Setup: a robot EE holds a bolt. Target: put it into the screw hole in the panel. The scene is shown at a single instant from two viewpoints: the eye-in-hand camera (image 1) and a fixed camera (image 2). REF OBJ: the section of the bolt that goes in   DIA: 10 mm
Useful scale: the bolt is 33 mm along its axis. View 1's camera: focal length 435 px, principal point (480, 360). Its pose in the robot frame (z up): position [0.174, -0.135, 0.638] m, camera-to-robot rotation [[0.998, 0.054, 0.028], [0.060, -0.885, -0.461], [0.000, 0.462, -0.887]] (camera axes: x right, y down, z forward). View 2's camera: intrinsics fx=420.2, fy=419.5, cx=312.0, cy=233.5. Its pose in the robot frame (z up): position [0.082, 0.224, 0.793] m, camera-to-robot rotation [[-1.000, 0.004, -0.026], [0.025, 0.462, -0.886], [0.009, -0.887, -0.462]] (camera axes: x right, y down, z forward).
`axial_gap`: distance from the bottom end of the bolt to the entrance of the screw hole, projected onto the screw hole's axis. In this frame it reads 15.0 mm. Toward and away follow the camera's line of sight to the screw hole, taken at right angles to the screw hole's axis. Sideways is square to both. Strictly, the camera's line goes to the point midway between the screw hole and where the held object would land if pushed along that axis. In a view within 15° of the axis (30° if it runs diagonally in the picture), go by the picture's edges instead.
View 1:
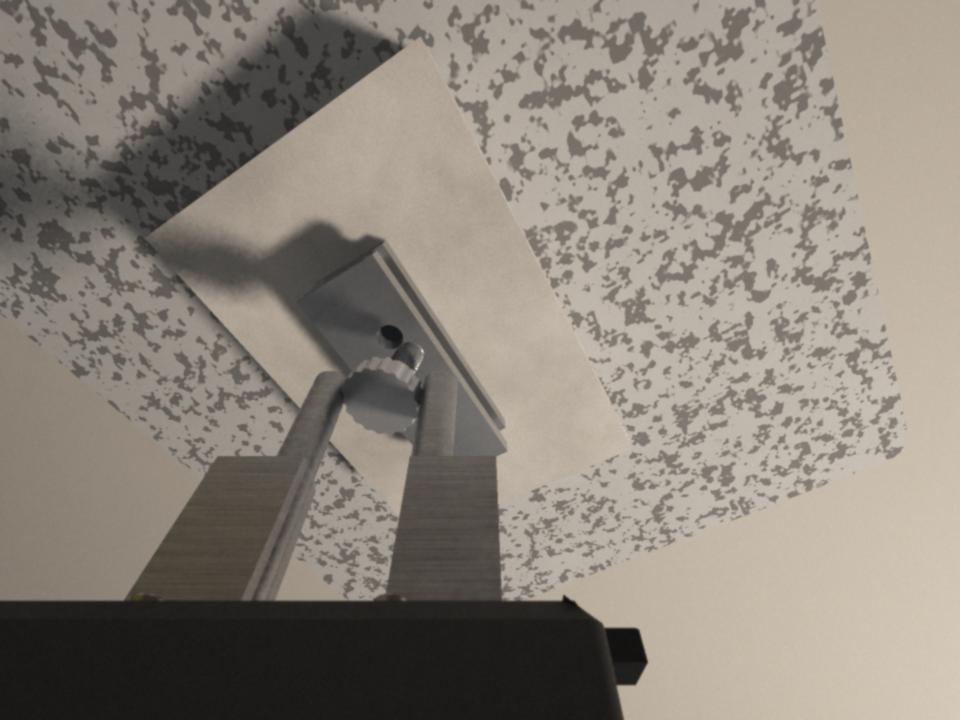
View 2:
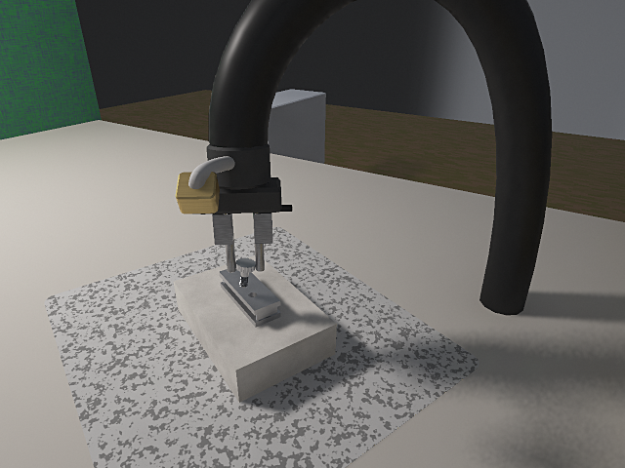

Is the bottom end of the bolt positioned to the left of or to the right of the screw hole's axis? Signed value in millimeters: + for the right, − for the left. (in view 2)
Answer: -11
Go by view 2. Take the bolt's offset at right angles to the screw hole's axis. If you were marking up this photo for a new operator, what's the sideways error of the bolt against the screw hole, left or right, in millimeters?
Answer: Left, 11 mm
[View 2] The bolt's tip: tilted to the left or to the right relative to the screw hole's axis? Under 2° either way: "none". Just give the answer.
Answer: Left
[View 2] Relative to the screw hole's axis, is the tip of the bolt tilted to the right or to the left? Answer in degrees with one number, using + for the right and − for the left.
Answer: -9
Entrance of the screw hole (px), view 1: (389, 337)
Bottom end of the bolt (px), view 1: (411, 352)
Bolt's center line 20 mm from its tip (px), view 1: (393, 381)
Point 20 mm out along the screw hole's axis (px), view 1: (379, 360)
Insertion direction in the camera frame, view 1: [0.00, -0.46, 0.89]
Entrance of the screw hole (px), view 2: (252, 294)
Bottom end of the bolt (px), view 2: (243, 285)
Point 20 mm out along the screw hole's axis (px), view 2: (251, 281)
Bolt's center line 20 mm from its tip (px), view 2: (245, 271)
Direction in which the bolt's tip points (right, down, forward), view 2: [-0.16, 0.89, 0.43]
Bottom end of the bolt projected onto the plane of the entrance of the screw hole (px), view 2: (244, 295)
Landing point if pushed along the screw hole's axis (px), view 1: (416, 335)
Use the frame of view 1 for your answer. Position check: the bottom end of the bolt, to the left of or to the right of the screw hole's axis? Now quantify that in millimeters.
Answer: 9 mm right
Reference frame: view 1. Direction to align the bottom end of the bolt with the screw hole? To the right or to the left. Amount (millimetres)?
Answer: 9 mm left
